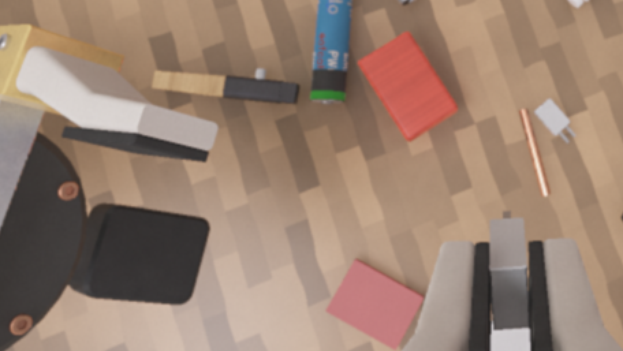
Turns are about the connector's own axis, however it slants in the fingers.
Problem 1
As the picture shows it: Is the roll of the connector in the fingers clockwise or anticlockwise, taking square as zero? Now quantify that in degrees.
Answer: anticlockwise, 2°
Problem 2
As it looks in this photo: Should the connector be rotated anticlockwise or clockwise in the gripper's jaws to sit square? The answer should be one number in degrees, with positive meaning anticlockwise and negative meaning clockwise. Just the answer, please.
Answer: -2
